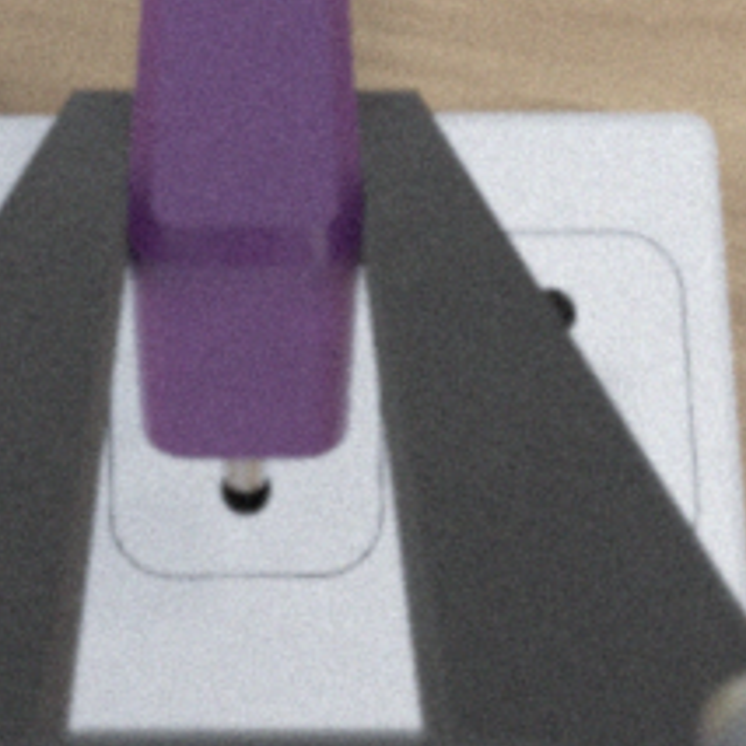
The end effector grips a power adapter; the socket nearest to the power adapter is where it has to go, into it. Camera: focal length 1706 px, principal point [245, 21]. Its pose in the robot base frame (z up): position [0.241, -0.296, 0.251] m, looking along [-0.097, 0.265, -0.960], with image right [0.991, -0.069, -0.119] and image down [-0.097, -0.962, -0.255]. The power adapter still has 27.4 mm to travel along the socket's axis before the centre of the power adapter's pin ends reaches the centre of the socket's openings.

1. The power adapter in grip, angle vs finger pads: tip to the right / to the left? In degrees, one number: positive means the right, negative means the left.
0

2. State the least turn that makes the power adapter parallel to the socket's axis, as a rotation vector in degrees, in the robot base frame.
[32, -2, -4]

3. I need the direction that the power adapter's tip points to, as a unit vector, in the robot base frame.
[-0.14, -0.53, -0.84]

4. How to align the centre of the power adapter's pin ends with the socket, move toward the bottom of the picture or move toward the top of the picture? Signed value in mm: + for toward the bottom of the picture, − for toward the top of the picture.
0.3

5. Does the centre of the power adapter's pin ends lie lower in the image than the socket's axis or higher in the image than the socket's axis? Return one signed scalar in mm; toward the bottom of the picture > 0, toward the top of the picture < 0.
-0.3

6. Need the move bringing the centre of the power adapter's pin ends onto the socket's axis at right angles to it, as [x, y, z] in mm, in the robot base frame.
[0.0, -0.3, 0.0]

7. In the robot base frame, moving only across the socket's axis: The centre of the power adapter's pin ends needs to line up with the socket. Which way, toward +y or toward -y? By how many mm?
0.3 mm -y

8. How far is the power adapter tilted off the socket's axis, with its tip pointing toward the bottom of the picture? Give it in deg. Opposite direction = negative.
32

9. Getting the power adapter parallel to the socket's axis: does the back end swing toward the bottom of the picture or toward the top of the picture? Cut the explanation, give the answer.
down

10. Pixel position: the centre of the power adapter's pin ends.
[245, 385]

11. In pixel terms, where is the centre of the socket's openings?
[245, 400]

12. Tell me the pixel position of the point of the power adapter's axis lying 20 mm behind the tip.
[245, 250]

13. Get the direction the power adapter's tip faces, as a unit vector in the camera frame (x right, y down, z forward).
[0.00, 0.74, 0.68]

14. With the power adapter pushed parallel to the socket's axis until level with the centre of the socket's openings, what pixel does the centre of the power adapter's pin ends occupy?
[245, 398]
